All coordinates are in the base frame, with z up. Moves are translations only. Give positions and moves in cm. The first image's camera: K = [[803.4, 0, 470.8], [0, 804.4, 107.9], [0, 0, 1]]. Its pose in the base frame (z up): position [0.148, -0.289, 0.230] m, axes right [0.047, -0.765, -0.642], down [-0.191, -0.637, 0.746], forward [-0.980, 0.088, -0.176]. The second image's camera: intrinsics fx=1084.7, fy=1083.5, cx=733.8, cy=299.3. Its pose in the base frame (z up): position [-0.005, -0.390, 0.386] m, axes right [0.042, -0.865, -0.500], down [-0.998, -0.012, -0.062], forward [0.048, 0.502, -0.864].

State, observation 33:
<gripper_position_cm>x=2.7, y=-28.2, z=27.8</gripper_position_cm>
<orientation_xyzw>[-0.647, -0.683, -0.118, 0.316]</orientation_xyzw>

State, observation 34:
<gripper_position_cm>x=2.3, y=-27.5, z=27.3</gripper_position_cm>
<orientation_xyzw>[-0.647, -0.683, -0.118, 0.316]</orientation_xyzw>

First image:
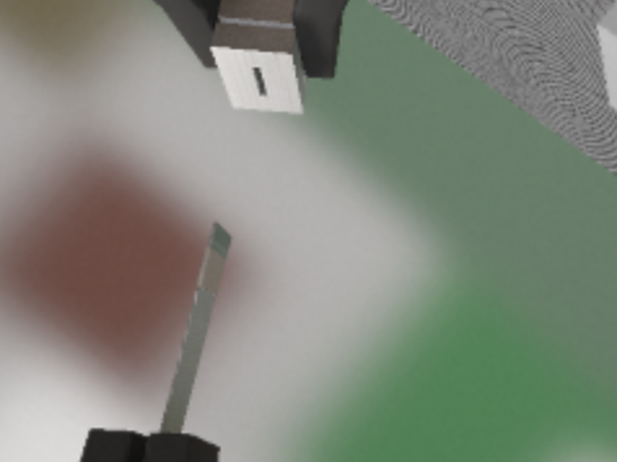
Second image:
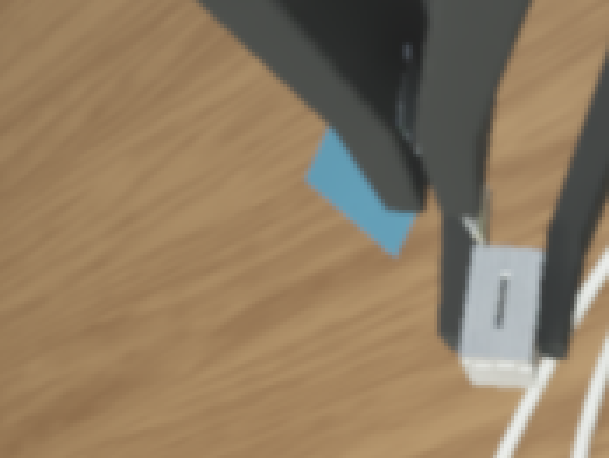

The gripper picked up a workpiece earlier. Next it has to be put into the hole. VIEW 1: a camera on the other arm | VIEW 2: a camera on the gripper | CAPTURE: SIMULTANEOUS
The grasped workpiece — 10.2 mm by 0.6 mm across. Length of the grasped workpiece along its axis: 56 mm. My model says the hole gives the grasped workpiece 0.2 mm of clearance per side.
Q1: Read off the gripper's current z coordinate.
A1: 27.3 cm
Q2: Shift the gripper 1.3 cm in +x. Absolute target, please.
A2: x=3.6, y=-27.5, z=27.3
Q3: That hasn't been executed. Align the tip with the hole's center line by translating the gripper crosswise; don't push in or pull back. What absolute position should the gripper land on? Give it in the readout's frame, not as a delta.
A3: x=1.8, y=-27.6, z=27.4
